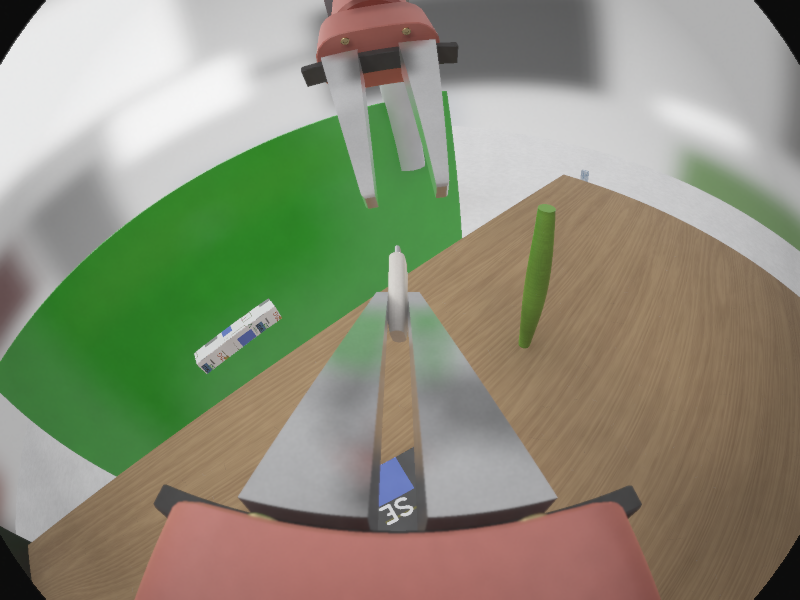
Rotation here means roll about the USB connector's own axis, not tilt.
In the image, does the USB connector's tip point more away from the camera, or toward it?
Away

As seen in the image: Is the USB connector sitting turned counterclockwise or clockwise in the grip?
Counterclockwise

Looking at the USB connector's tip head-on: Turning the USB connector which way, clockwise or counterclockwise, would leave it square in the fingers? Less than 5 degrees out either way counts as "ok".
Counterclockwise
